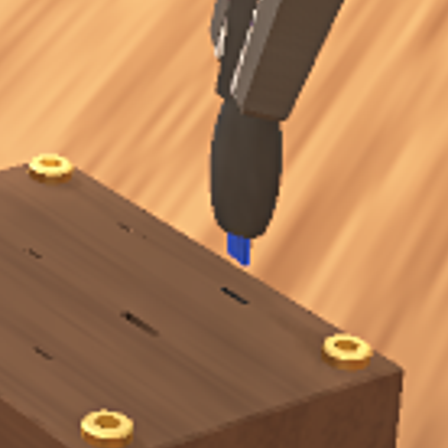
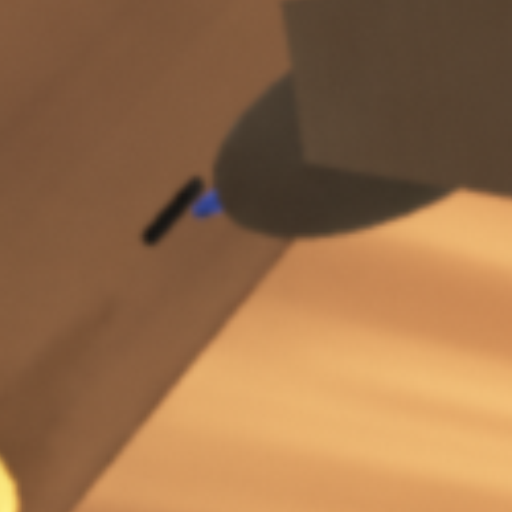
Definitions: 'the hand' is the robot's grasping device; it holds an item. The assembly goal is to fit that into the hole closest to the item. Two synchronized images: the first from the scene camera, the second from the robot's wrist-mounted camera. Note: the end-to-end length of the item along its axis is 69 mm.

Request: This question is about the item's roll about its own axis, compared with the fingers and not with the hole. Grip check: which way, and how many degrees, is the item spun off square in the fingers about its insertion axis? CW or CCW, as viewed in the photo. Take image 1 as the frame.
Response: CCW 22°
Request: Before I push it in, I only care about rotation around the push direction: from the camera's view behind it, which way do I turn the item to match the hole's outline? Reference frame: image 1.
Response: Counterclockwise
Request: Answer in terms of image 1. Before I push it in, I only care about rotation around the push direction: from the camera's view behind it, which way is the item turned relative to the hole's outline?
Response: Clockwise
